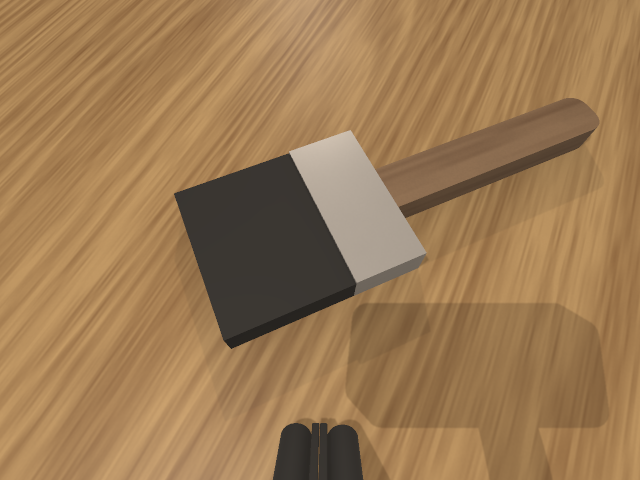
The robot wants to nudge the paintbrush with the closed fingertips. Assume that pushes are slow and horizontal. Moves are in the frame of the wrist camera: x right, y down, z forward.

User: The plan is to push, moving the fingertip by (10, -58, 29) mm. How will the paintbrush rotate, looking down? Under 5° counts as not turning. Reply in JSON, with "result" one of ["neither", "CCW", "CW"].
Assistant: {"result": "CW"}

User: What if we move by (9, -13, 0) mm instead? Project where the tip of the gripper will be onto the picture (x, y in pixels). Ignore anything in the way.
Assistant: (351, 400)

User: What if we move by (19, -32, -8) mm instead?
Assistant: (391, 338)
